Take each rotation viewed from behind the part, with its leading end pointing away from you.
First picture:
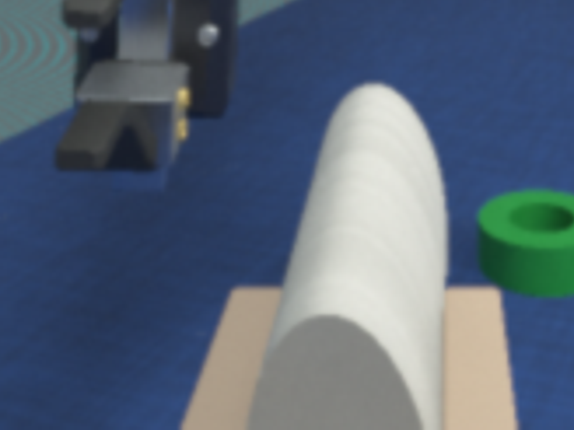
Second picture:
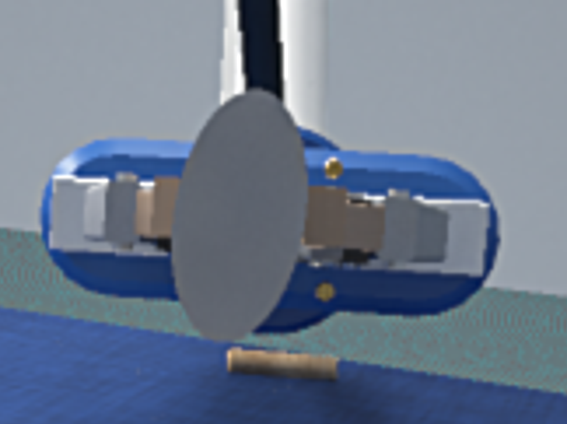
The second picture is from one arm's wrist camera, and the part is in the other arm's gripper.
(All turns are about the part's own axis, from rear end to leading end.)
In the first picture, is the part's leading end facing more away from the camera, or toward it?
away
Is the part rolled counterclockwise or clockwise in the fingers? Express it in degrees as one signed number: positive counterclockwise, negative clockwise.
6
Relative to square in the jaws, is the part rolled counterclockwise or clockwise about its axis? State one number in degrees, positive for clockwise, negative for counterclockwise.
-6
